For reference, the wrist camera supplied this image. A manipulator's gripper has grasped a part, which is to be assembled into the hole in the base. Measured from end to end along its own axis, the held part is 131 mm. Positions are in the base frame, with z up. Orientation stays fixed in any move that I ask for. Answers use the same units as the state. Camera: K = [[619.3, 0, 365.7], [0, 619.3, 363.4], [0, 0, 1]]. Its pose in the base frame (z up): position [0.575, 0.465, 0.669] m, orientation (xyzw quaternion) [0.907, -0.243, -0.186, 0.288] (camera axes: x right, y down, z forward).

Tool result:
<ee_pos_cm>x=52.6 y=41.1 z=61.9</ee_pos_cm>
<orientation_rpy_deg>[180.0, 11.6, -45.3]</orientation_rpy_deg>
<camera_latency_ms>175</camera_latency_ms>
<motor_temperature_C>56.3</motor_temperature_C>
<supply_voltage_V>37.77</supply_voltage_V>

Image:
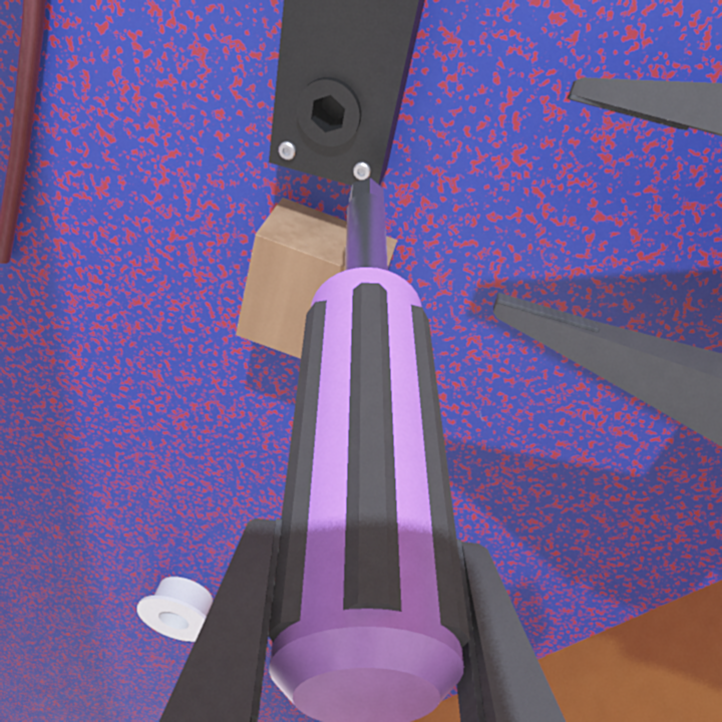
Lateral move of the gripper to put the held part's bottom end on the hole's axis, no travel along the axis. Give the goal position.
x=52.4 y=43.2 z=61.9

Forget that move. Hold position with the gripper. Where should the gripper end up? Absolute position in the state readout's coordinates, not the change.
x=52.6 y=41.1 z=61.9
